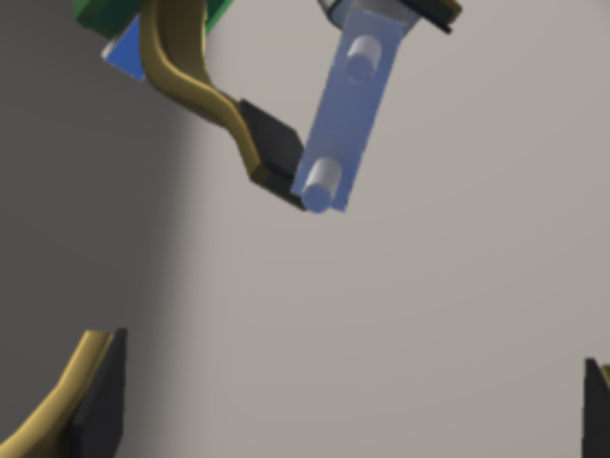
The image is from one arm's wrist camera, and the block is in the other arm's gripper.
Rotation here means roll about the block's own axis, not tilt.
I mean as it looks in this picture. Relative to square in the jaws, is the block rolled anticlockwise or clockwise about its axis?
anticlockwise
